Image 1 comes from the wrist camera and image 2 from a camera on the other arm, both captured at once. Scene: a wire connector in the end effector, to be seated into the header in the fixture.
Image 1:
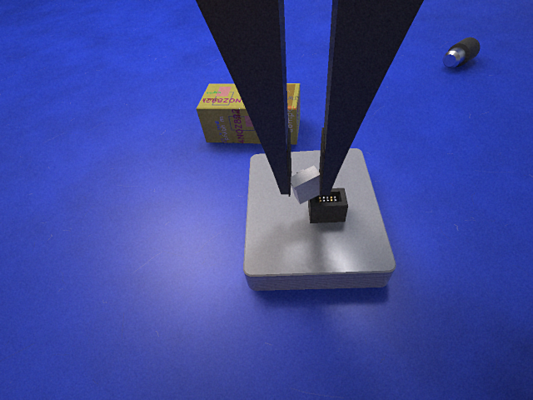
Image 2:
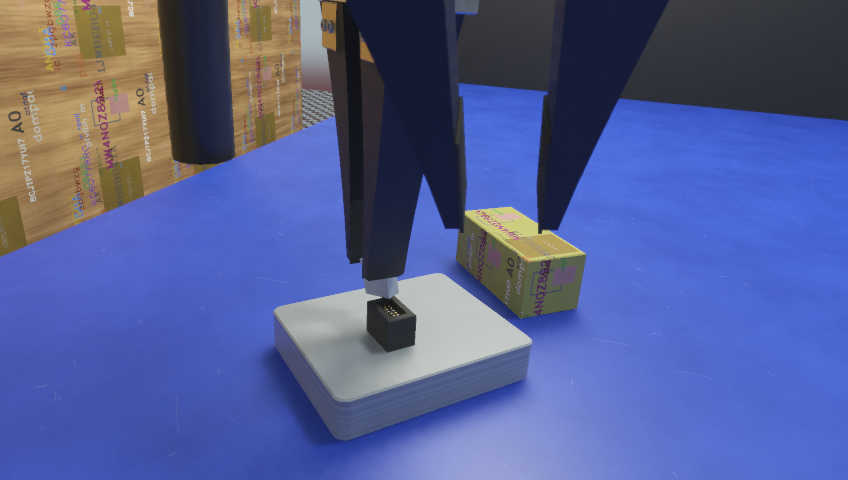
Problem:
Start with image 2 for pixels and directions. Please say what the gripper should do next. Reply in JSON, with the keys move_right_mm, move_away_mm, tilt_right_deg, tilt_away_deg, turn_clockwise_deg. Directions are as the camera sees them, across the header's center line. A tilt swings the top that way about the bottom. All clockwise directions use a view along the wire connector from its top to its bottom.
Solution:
{"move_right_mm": 4.1, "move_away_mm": -9.6, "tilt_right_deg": 8, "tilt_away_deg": -5, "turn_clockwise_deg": 23}
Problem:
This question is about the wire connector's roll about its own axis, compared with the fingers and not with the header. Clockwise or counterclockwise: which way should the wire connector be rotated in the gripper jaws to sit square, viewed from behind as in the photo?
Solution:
Clockwise
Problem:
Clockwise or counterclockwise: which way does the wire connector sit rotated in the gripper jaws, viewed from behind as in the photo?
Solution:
Counterclockwise
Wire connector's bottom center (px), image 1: [308, 195]
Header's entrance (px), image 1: [327, 197]
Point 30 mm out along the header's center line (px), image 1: [332, 154]
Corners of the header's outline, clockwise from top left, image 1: [314, 192], [339, 191], [342, 201], [315, 202]
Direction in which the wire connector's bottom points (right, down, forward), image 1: [0.23, 0.56, 0.79]
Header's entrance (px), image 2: [391, 307]
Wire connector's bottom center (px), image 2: [382, 293]
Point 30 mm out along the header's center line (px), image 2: [394, 240]
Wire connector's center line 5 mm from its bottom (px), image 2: [380, 282]
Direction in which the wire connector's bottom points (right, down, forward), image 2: [0.09, 0.95, 0.30]
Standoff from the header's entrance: 1 mm
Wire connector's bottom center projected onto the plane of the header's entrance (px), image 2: [382, 296]
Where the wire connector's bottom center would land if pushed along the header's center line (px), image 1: [308, 196]
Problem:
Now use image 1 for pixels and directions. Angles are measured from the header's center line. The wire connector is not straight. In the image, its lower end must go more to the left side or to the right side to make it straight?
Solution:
left
